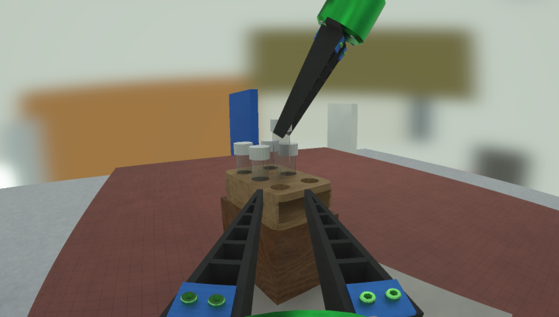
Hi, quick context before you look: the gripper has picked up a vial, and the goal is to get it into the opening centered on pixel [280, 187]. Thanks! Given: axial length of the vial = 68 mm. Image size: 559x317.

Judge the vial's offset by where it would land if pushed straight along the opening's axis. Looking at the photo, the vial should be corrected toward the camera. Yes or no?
Yes

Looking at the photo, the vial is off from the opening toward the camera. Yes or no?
No

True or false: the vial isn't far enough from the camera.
False
